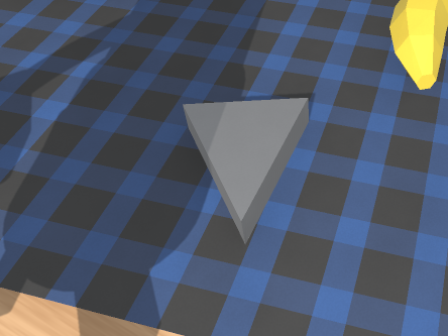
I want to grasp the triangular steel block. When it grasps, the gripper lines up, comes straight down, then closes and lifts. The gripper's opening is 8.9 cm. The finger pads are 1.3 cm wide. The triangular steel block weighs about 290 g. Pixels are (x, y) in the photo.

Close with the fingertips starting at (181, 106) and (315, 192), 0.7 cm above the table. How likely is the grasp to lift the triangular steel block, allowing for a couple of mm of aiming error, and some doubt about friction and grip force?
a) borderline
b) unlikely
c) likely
a
